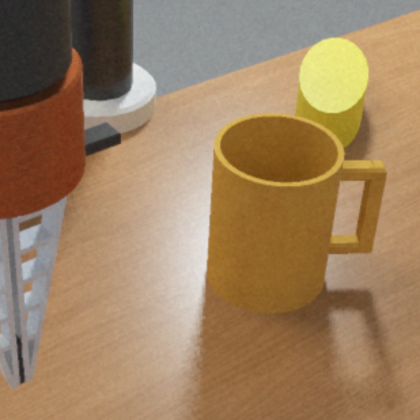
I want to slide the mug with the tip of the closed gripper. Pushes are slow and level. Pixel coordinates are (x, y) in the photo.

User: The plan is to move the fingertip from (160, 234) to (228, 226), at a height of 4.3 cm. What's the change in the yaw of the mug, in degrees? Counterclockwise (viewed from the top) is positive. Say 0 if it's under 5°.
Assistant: 0

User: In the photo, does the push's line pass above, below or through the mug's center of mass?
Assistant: Through it

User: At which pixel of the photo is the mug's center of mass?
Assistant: (281, 221)

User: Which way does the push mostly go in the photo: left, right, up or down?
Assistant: right
